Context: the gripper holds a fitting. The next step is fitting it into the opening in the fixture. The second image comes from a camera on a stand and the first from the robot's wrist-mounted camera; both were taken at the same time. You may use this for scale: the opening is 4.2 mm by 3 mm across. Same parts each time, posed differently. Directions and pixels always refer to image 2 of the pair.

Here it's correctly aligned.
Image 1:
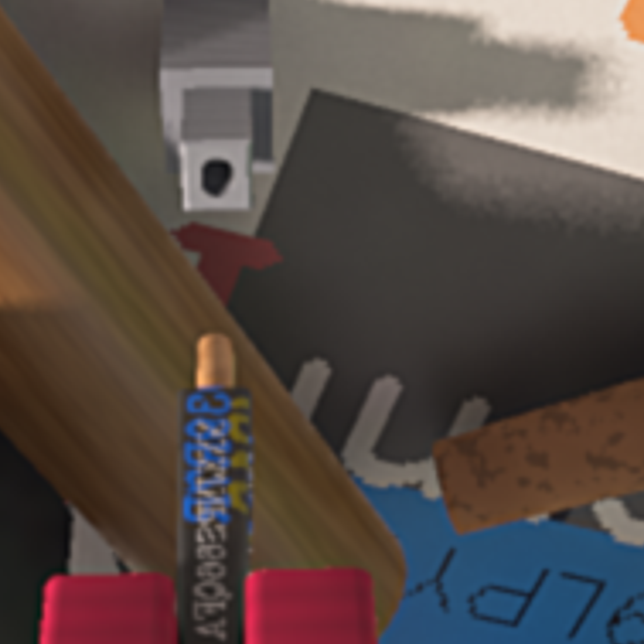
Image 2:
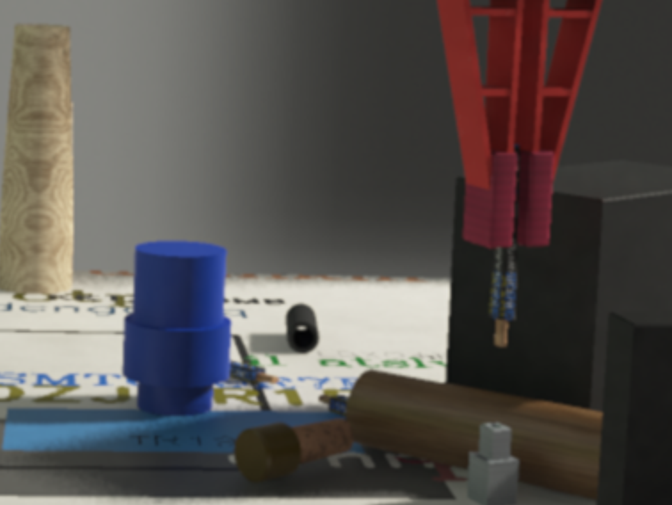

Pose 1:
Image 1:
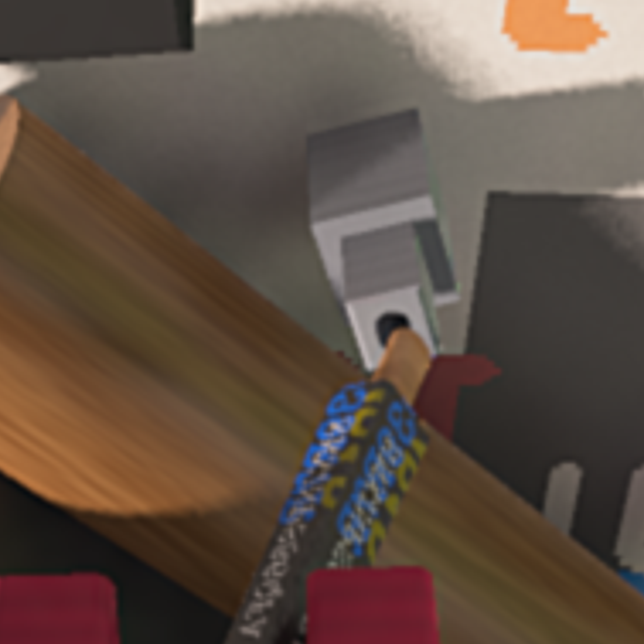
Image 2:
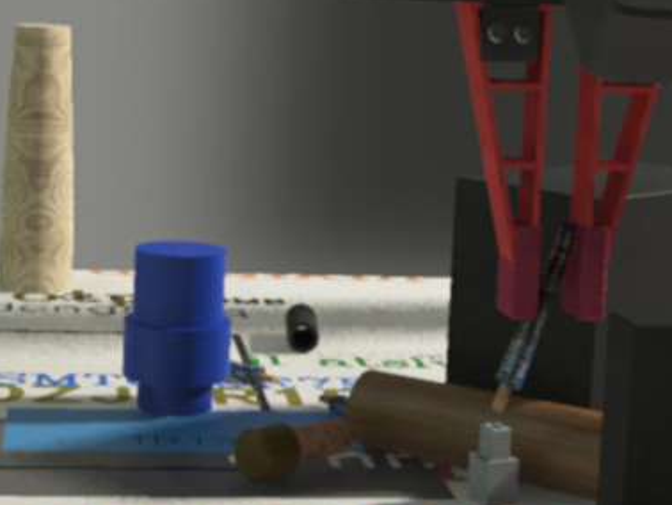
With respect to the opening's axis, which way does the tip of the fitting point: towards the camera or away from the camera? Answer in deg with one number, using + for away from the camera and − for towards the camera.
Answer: -10

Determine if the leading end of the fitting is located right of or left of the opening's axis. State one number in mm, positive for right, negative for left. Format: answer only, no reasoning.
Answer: -0.1
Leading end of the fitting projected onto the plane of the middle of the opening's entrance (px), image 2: (495, 428)
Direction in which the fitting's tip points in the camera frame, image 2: [-0.38, 0.93, -0.03]

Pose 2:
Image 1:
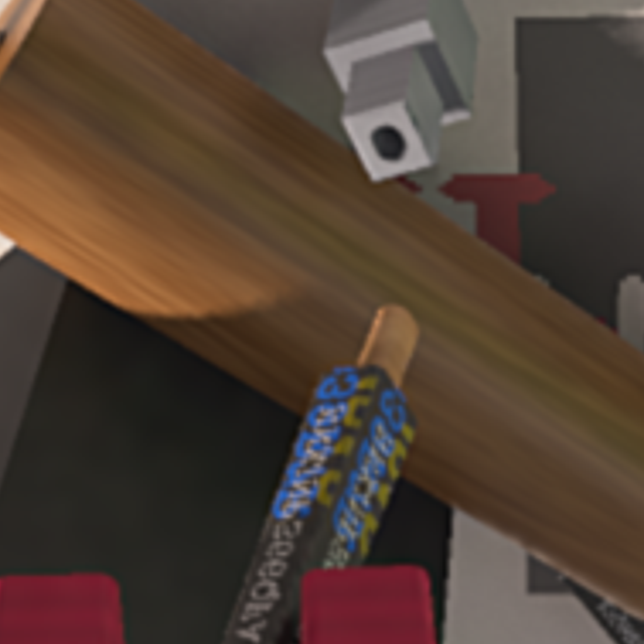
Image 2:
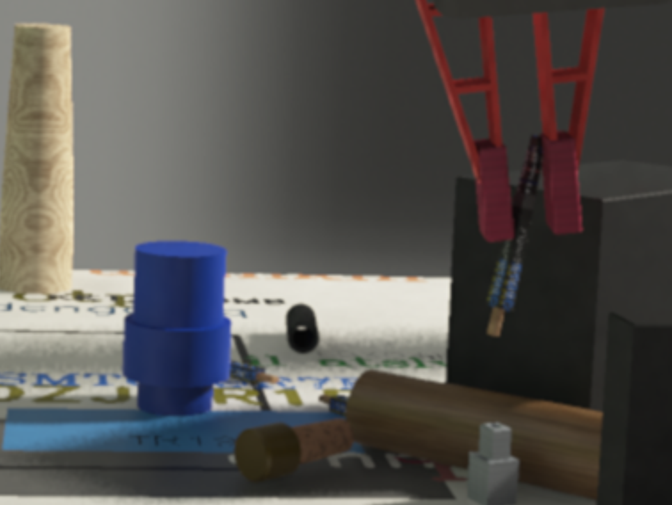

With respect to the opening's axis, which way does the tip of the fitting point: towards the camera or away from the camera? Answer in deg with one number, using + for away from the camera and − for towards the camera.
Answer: -6

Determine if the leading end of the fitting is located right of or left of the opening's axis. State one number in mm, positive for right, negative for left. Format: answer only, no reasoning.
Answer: -2.4
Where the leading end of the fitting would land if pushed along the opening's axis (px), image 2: (487, 429)
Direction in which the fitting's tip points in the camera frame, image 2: [-0.23, 0.97, 0.02]

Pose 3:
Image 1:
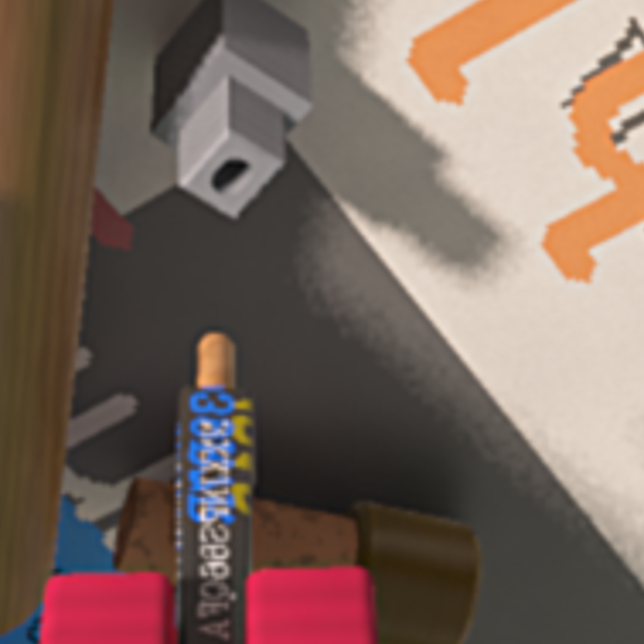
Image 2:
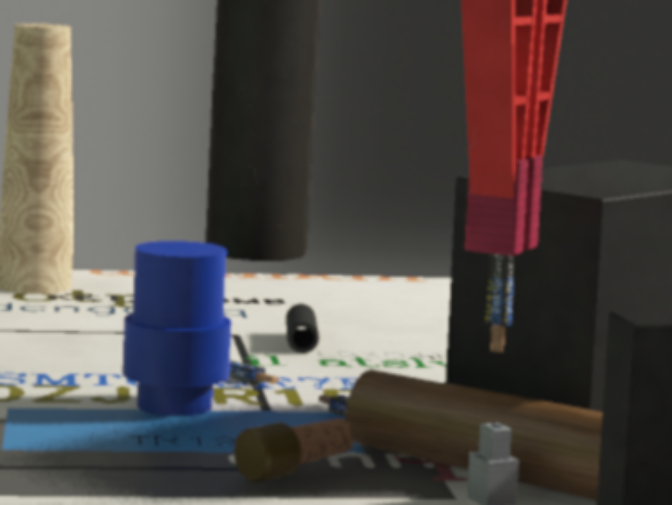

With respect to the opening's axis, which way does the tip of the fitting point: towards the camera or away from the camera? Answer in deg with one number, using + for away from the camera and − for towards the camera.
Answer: 0

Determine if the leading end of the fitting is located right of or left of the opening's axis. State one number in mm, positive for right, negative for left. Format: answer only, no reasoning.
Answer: -1.0
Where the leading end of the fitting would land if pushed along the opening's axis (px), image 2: (492, 424)
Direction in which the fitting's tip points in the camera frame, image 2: [-0.05, 0.99, 0.11]

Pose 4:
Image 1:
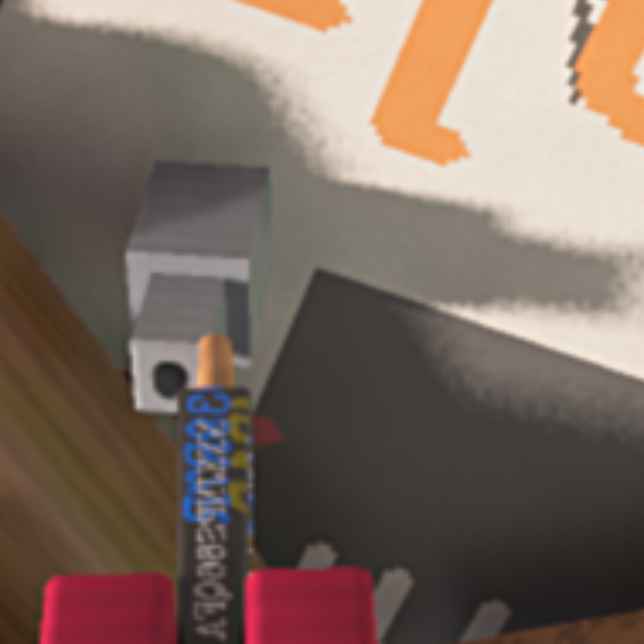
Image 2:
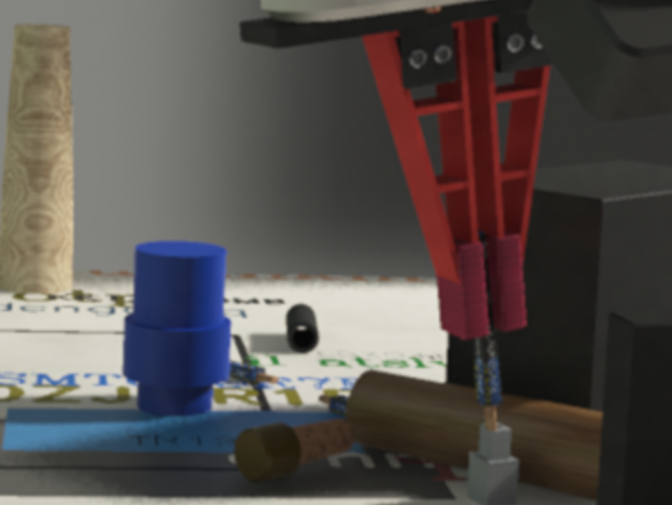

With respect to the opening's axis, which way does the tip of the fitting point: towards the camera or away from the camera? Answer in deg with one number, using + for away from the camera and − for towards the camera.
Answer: 5

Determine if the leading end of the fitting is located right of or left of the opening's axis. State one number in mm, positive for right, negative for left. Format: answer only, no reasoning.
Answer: -1.3
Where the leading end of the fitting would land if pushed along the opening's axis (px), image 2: (491, 430)
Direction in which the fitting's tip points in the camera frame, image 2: [0.09, 0.98, 0.17]
